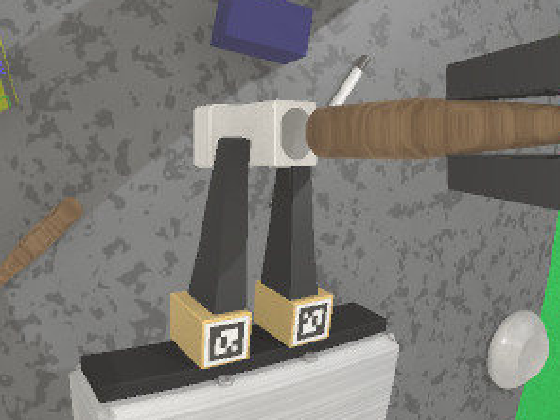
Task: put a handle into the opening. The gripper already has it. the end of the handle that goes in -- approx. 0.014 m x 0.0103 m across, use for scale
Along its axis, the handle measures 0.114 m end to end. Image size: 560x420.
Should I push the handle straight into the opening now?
Yes. It's lined up and straight, so slide it straight in.
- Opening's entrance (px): (296, 133)
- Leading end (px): (314, 132)
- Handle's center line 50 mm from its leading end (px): (465, 127)
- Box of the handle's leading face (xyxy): [305, 117, 322, 148]
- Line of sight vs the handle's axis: 39°
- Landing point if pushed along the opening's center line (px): (296, 133)
